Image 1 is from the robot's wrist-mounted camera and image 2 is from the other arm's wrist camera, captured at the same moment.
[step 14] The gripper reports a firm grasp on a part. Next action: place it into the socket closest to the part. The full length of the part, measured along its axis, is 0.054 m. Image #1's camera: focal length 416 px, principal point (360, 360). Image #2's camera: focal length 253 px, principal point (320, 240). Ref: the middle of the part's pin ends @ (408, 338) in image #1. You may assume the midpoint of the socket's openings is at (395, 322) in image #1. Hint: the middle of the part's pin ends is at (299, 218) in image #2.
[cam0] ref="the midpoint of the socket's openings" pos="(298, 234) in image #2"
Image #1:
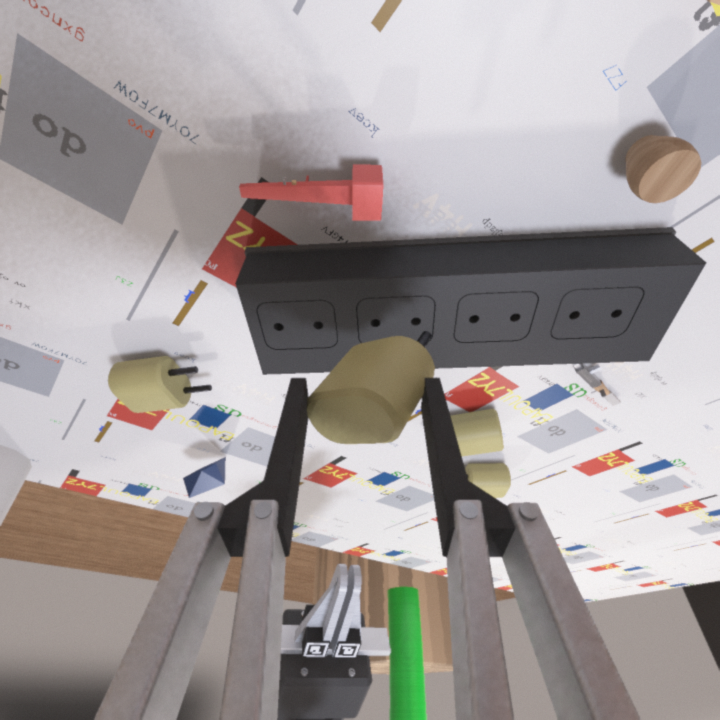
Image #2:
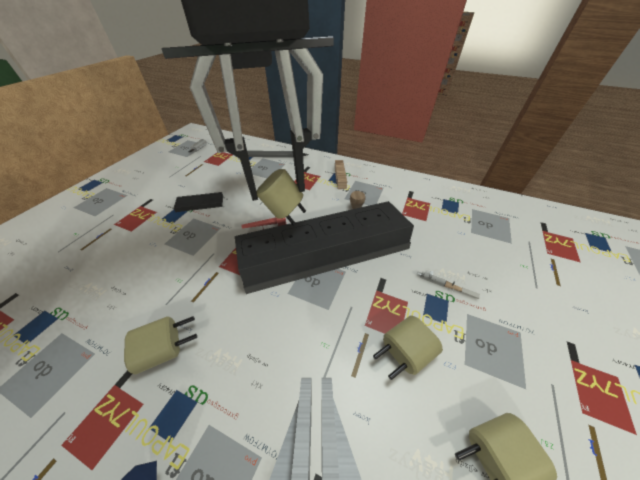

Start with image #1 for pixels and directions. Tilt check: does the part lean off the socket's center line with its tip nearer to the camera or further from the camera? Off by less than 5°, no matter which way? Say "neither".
Further
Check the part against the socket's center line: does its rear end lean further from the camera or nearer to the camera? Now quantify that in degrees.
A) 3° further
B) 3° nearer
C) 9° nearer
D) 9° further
C
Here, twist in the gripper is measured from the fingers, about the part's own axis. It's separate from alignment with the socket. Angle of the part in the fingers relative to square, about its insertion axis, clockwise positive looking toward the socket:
-30°
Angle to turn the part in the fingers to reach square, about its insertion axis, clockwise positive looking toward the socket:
+30°
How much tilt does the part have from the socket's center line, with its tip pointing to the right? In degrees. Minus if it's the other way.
26
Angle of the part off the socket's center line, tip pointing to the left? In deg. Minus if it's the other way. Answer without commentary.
-26
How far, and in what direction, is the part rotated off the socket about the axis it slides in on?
28 degrees counterclockwise
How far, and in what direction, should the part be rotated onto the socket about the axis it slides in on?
28 degrees clockwise
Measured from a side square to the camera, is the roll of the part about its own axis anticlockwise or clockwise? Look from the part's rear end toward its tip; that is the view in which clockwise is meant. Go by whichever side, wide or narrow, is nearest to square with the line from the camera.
Clockwise
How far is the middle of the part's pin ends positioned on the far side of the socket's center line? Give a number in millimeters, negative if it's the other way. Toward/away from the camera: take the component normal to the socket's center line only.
-4.7
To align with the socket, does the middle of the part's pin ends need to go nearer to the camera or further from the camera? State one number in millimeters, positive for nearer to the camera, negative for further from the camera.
-4.7
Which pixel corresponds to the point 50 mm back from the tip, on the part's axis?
(353, 413)
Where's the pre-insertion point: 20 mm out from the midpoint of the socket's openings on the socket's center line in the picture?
(398, 350)
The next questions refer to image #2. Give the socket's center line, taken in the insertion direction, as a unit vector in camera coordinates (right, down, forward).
[0.04, 0.76, 0.65]
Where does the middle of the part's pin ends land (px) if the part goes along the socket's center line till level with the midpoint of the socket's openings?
(301, 230)
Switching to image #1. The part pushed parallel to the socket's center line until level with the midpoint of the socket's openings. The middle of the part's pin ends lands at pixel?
(404, 313)
